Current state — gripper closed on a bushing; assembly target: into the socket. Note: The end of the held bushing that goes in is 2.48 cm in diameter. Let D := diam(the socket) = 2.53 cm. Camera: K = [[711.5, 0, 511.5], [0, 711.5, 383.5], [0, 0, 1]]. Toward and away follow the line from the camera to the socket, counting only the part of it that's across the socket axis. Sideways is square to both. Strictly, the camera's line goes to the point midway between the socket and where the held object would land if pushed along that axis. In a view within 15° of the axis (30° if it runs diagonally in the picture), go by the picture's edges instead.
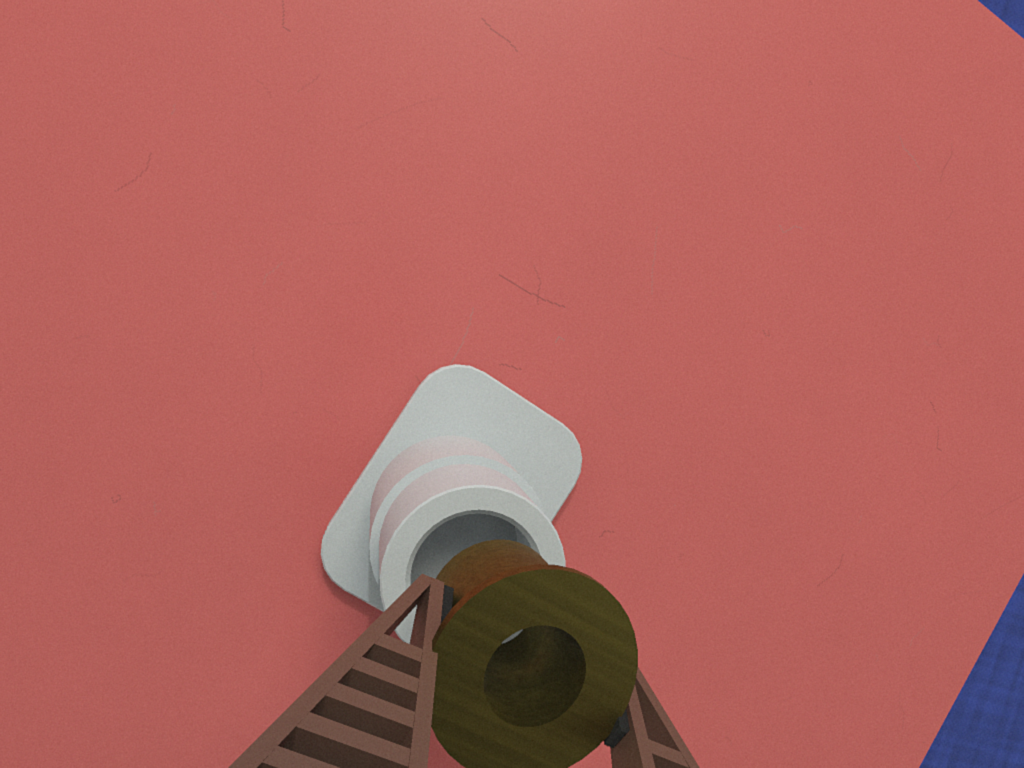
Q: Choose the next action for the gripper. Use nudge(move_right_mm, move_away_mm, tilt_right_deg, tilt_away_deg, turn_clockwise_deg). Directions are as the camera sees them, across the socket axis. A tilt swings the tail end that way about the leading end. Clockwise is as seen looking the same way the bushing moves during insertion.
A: nudge(-1.2, -2.4, -3, -4, 0)
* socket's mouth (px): [475, 578]
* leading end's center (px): [493, 604]
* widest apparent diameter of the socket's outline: 130 px
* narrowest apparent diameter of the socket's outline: 121 px
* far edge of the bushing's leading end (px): [516, 660]
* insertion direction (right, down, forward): [-0.19, -0.08, 0.98]
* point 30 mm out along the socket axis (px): [502, 645]
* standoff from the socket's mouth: 9.3 mm
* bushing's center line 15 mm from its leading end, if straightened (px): [508, 639]
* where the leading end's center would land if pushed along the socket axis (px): [485, 586]
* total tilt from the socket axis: 5.4 deg
